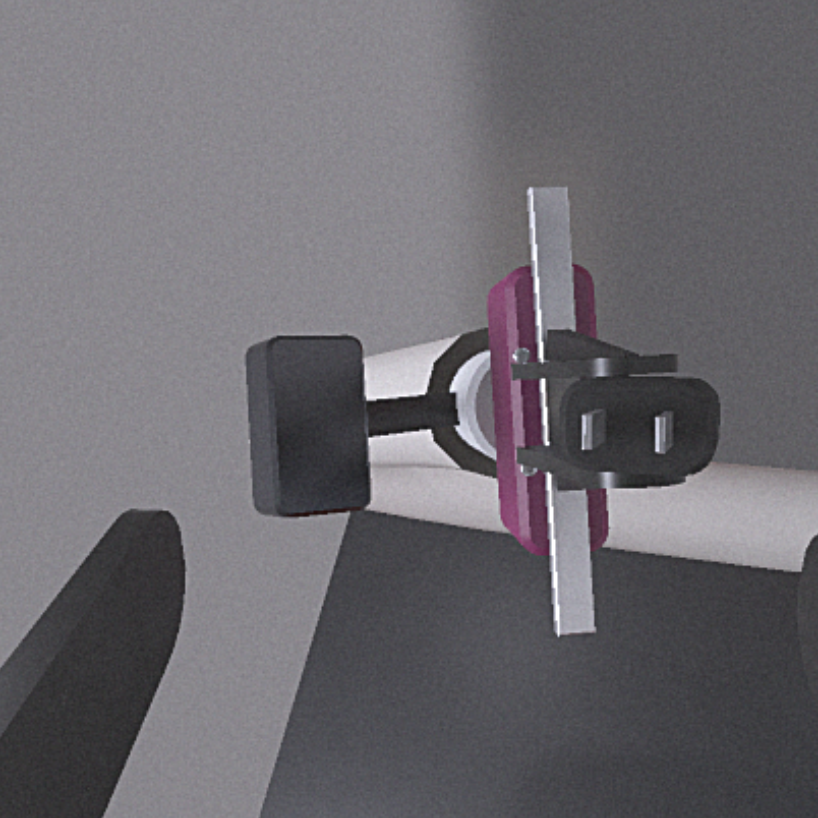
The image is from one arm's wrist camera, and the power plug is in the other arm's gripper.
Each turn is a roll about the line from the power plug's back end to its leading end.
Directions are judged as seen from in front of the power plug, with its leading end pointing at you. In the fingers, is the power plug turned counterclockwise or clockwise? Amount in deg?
clockwise, 5 degrees
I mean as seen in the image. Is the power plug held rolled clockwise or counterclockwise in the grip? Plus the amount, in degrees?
clockwise, 5 degrees
